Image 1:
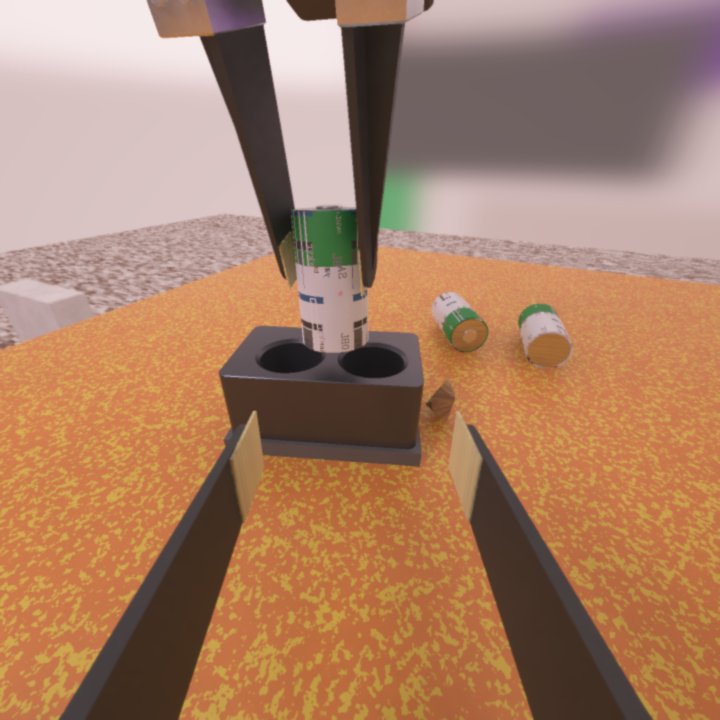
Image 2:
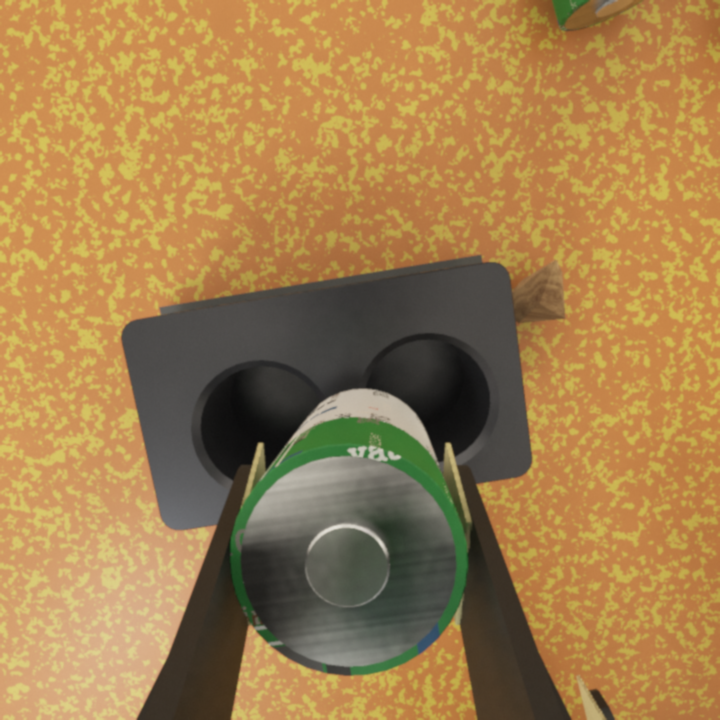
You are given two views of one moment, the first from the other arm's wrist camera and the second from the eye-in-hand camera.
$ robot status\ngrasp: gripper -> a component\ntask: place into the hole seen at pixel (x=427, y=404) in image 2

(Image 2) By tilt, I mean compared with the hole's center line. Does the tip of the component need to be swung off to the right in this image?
No.

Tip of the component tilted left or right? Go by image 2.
Right

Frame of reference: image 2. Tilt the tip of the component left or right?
Left

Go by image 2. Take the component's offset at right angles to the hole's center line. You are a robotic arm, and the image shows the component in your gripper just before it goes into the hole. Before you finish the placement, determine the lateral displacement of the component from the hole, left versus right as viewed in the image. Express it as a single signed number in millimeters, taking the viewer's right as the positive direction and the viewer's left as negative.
-17.6 mm

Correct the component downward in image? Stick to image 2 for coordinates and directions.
No

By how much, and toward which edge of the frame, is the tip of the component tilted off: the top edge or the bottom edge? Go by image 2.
4° toward the bottom edge

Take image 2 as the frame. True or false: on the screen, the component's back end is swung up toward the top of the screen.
True

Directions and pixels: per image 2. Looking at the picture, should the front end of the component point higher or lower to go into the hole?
higher
